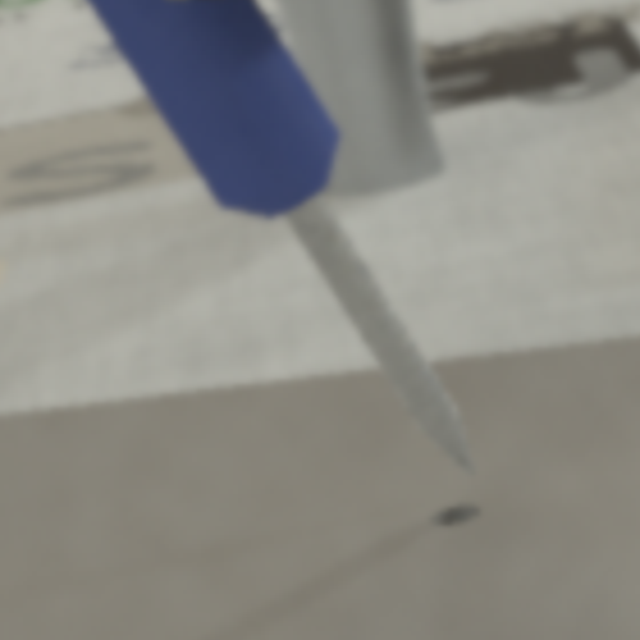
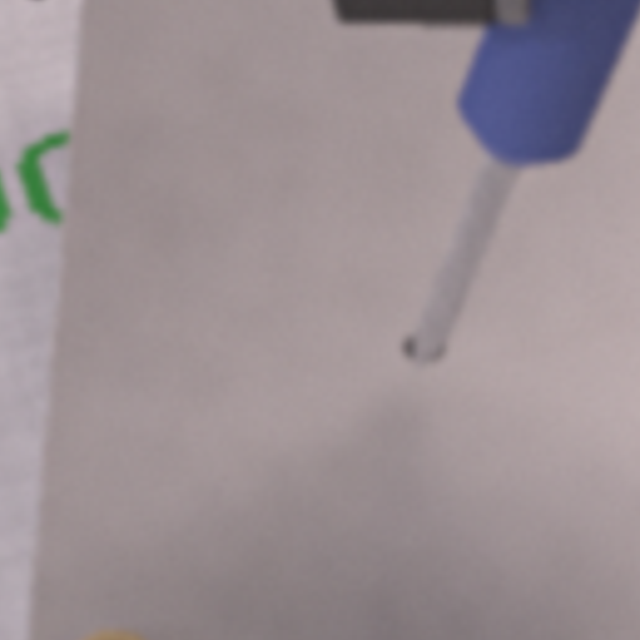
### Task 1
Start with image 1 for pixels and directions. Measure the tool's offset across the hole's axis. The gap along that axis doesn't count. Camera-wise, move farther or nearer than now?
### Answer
Nearer
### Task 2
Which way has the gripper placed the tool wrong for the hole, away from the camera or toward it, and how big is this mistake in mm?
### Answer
Away from the camera, 3.0 mm.
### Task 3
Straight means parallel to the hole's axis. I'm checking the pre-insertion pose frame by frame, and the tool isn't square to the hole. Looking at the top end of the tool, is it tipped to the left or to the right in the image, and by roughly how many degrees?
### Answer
To the left, about 20°
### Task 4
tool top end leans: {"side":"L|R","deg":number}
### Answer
{"side":"L","deg":20}
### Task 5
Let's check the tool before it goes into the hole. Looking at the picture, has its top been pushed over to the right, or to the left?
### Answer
Left
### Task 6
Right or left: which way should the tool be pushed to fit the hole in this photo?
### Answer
It should be pushed to the left.
